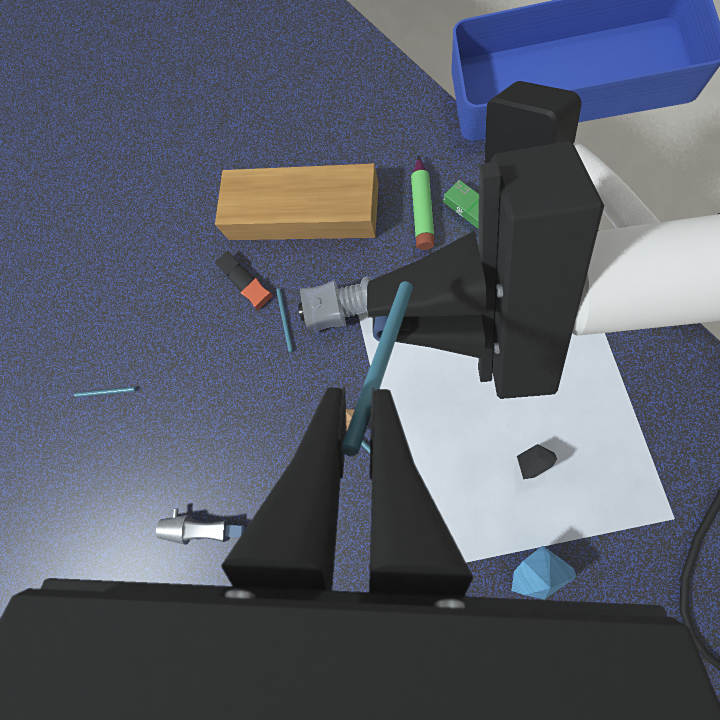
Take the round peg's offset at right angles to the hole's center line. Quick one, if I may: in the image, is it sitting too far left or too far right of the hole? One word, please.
right

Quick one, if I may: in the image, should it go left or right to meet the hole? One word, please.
left

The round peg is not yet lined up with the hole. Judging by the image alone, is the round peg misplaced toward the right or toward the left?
Toward the right

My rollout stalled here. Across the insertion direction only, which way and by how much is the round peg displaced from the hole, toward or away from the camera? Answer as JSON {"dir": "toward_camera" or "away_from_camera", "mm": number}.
{"dir": "toward_camera", "mm": 35.9}

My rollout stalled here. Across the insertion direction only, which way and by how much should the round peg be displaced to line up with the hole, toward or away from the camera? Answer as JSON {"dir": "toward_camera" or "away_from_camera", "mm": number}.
{"dir": "away_from_camera", "mm": 35.9}

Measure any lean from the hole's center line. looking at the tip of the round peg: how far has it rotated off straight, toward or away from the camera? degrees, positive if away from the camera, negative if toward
+7°

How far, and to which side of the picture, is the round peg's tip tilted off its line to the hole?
8° to the right

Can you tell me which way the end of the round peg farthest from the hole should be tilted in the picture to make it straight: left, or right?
Right
